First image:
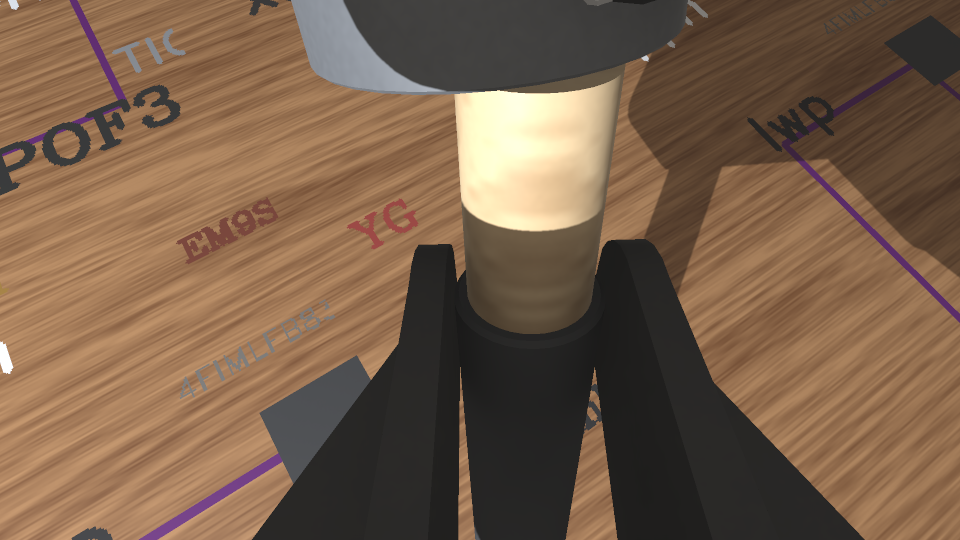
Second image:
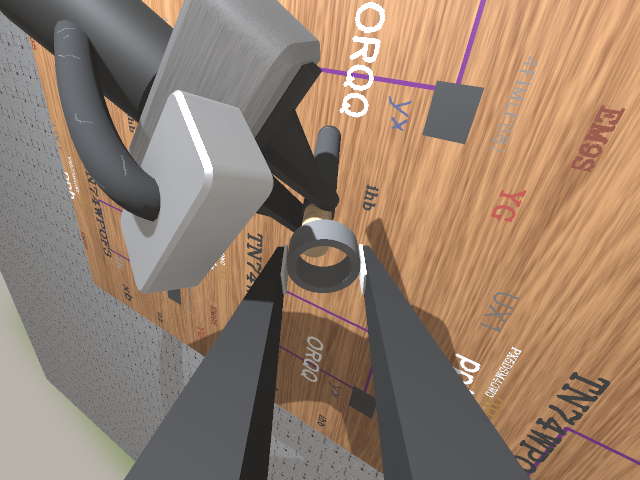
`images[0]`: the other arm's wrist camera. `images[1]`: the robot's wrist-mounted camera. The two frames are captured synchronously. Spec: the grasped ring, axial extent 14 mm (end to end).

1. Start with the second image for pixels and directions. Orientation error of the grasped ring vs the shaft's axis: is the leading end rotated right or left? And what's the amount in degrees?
Left, 4 degrees
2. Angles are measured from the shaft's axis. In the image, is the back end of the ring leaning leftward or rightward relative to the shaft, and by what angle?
Rightward, 4°
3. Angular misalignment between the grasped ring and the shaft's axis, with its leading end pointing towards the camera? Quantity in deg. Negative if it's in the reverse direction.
-2
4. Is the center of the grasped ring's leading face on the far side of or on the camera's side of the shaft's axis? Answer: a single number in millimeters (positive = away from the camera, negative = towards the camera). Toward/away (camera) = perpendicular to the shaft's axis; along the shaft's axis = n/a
-2
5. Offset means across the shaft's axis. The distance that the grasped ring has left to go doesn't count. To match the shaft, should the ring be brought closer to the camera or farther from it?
Farther
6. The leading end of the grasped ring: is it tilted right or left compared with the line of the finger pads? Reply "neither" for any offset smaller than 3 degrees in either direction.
neither
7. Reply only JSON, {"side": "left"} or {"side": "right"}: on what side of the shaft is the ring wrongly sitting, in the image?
{"side": "right"}
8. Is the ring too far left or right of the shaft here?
right
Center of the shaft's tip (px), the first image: (537, 62)
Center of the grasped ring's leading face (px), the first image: (492, 33)
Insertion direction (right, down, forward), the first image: [0.03, 0.77, 0.63]
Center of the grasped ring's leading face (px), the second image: (323, 247)
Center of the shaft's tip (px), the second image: (313, 246)
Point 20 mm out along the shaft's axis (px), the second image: (308, 276)
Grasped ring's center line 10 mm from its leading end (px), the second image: (323, 261)
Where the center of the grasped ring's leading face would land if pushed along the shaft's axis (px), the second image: (323, 245)
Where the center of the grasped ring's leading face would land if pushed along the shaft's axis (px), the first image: (492, 51)
